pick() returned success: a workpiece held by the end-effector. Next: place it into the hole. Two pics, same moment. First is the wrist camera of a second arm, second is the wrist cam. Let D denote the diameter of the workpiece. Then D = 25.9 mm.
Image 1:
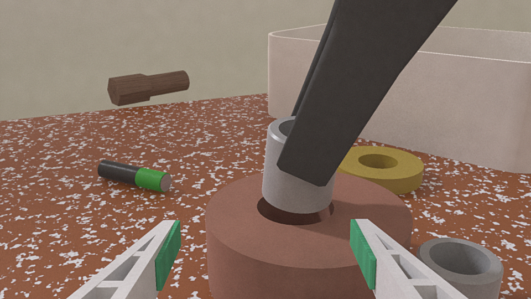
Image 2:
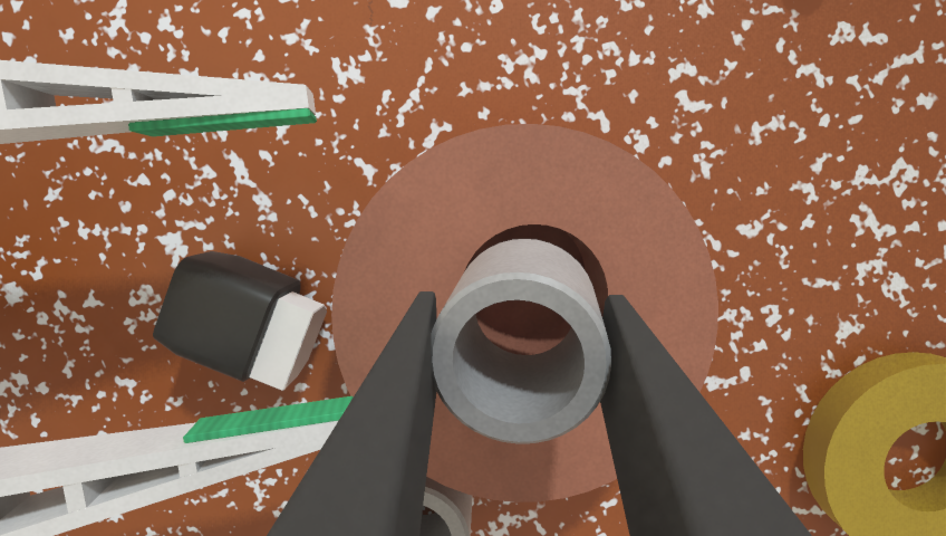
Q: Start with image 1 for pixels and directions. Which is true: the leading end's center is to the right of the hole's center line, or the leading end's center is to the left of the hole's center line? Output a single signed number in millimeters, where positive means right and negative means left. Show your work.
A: Leading end at [296, 193], hole at [295, 206]
Gap along the axis ≈ 6.4 mm
Pushed straight in, it lands at [296, 208]
Its miss has a component of 1.0 px right
Scale that way ≈ 2.67 px/mm
Offset = 1.0 / 2.67 = 0.4 mm
Answer: 0.4
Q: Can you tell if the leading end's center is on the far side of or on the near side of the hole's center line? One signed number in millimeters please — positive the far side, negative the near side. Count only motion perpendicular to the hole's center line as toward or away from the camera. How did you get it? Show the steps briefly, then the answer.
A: Image 1: leading end at [296, 193], hole at [295, 206]
Image 2: leading end at [524, 308], hole at [533, 298]
Let g be the gap along the axis, d the offset away from image 1's camera, and s the offset to the right in image 1
s ≈ 0.4 mm
In image 1 it looks 4.7 mm out along the axis: 0.89 g + 0.46 d = 4.7
In image 2 it looks -2.1 mm across the axis (right is positive): 0.94 d - 0.35 s = -2.1
Solving: g = 6.4 mm, d = -2.1 mm
Answer: -2.1
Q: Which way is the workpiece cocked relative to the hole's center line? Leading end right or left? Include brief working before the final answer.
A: Leading end at [296, 193]
10 mm back along its center line: [299, 169]
If it were straight, that would be at [297, 168]
The difference has a component of 2.6 px right
At about 2.78 px/mm, that's 2.6 / 2.78 = 0.9 mm
Its rear end leans asin(0.9 / 10) = 5° that way, so its leading end points left
Answer: Left
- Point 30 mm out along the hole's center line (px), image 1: [297, 130]
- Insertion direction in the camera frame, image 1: [0.00, 0.94, 0.35]
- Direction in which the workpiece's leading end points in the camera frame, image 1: [-0.08, 0.89, 0.45]
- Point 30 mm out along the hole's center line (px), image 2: [549, 339]
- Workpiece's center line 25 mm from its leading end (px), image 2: [517, 361]
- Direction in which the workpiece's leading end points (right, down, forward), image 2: [0.12, -0.22, 0.97]
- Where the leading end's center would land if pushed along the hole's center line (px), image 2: [522, 301]
